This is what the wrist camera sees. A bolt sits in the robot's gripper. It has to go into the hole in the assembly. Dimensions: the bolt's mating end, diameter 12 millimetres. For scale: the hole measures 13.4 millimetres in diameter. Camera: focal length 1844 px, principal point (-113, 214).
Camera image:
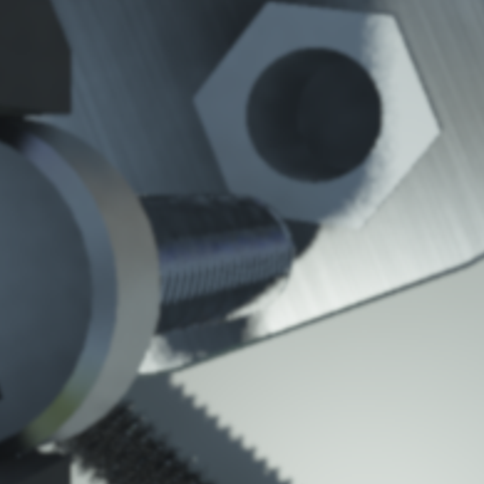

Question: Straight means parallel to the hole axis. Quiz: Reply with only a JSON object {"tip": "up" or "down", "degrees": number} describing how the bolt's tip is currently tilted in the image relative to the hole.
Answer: {"tip": "down", "degrees": 2}

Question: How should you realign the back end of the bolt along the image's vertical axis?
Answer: Tilt it down

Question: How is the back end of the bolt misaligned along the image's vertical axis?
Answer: Tilted up

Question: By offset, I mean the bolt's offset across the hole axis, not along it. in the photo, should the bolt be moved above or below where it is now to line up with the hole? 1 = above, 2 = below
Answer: 1

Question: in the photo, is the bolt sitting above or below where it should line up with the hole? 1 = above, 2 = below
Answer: 2

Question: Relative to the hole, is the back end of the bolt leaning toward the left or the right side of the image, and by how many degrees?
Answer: Toward the left side, 7 degrees

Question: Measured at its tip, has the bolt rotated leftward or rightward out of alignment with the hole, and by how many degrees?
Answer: Rightward, 7°

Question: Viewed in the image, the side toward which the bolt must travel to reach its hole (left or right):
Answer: Right

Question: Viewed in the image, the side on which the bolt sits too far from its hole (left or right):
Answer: Left
